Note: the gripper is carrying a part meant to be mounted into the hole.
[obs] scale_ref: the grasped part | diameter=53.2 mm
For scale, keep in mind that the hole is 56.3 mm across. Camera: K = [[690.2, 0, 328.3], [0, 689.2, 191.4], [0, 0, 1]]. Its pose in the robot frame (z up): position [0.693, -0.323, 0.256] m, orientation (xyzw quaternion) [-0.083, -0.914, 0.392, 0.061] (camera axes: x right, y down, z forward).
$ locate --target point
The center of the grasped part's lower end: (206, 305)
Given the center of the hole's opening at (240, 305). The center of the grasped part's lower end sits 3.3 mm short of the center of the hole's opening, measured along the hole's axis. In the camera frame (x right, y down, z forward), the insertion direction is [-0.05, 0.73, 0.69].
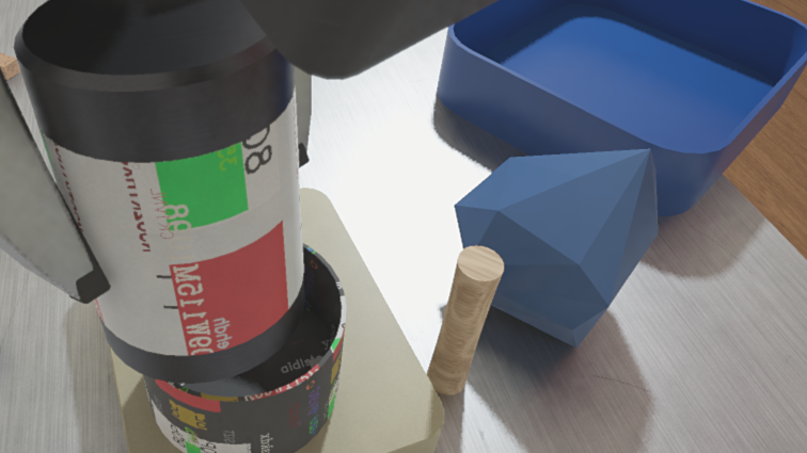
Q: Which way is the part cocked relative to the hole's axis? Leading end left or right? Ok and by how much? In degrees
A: 2° right

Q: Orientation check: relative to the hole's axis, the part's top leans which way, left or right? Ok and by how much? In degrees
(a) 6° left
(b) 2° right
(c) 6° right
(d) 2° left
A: d

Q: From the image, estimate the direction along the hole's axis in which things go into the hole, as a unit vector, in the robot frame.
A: [0.00, 0.00, -1.00]

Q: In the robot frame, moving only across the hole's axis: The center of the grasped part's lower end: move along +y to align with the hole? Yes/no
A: No

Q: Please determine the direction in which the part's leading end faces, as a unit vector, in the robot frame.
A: [-0.04, 0.10, -0.99]

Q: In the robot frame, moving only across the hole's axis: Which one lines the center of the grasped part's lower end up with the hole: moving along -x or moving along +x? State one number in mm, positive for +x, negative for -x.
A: -9.2

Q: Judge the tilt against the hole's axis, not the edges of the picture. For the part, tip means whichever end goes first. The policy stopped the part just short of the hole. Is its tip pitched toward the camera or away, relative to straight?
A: Its tip is pitched toward the camera.

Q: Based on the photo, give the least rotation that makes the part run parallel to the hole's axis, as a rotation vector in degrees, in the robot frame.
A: [-6, -2, 0]

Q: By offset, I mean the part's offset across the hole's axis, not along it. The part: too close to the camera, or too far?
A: Too close

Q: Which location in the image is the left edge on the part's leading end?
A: (112, 319)

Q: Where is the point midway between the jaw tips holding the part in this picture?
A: (201, 223)

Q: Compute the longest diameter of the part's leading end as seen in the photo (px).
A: 187

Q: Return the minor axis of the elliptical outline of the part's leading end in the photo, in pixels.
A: 134

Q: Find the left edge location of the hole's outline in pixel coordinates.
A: (135, 317)

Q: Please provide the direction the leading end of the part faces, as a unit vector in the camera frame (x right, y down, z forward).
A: [0.01, 0.79, 0.62]

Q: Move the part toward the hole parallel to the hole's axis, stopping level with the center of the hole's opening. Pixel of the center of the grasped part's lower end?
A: (207, 313)
